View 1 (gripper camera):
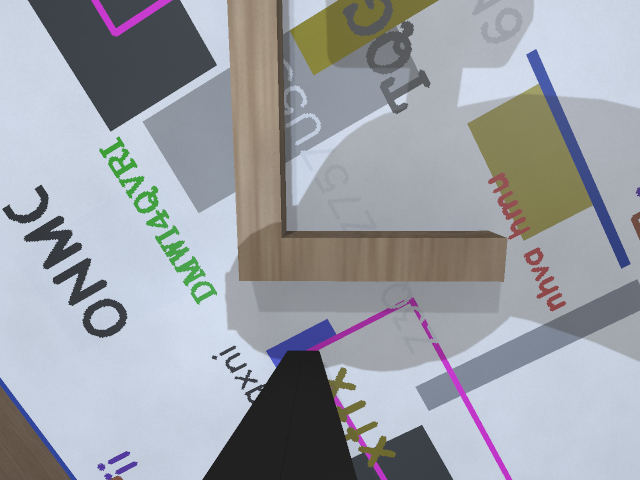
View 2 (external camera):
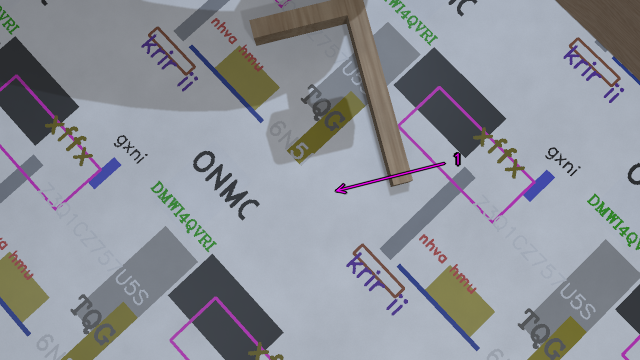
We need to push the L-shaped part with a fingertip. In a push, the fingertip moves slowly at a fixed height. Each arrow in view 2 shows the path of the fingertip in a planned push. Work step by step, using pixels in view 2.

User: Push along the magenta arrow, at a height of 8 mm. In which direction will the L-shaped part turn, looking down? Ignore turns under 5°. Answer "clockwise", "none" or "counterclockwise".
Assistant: Center of mass: (350, 67)
Path: (444, 163) to (336, 190)
Looking along the push, its line passes 93 mm left of the center of mass.
Pushing on the left turns it clockwise.
Answer: clockwise
